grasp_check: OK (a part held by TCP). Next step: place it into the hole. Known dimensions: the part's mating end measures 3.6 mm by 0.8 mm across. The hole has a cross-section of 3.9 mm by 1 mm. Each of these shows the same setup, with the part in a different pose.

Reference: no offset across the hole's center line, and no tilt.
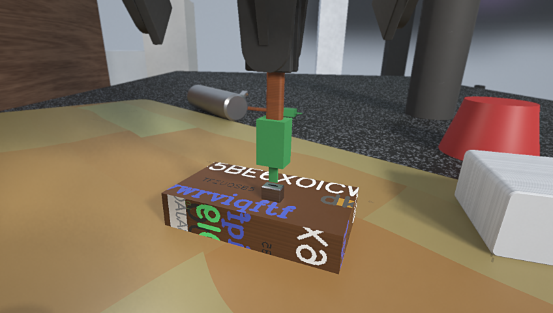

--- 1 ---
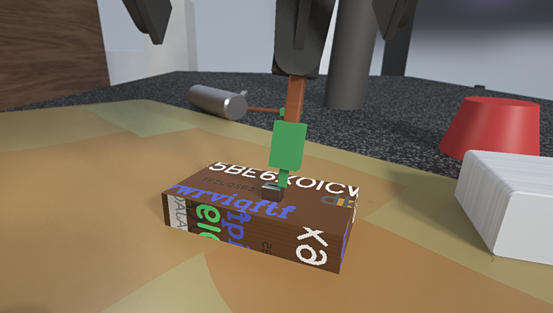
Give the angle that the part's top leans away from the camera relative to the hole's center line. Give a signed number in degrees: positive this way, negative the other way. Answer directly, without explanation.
9
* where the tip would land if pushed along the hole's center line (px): (281, 187)

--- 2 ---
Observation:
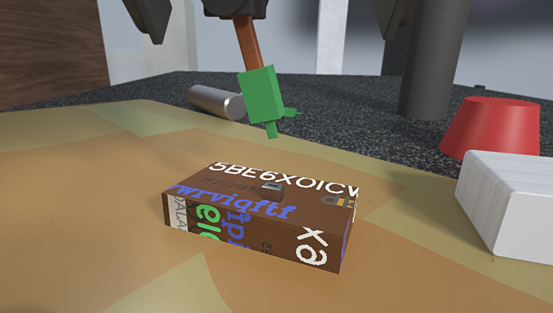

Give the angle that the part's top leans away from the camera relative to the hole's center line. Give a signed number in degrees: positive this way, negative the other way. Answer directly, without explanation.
0
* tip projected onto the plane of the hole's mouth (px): (272, 187)

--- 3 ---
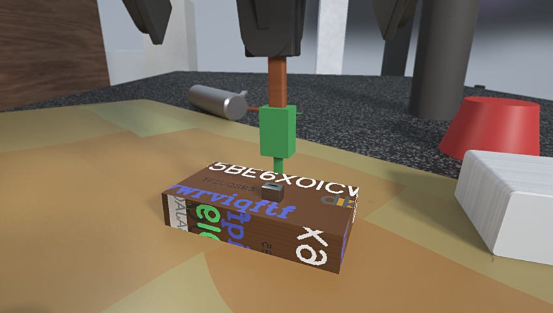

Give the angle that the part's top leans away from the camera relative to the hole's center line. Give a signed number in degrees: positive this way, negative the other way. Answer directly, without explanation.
0
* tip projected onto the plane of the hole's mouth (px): (278, 188)

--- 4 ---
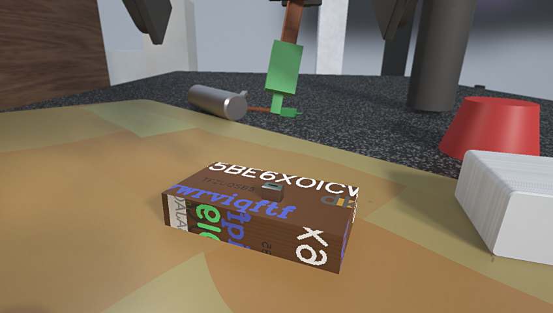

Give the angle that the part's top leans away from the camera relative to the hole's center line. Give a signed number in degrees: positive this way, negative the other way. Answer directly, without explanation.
17
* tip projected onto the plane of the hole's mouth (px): (273, 181)

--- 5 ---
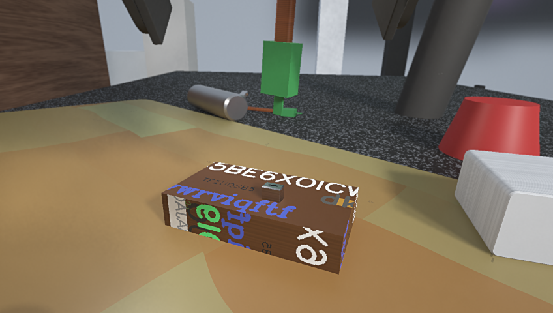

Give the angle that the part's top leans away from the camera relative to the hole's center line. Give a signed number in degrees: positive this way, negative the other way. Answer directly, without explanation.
-4
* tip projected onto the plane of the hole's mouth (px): (275, 182)

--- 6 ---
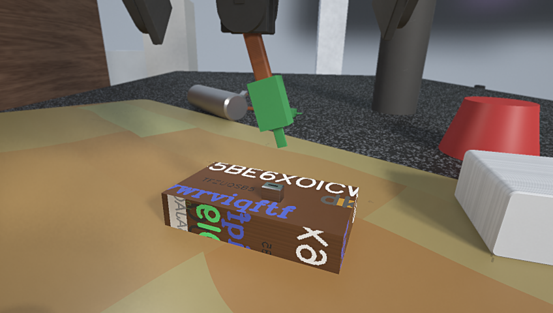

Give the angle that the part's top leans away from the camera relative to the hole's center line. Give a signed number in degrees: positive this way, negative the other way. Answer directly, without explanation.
9
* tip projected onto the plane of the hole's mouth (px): (281, 187)

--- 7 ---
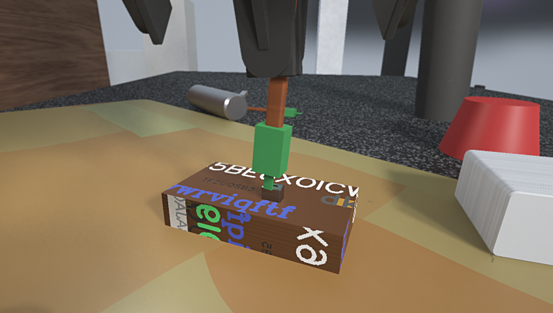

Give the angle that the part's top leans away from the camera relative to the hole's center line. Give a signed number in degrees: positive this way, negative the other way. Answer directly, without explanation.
-2
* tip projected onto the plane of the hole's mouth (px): (267, 189)
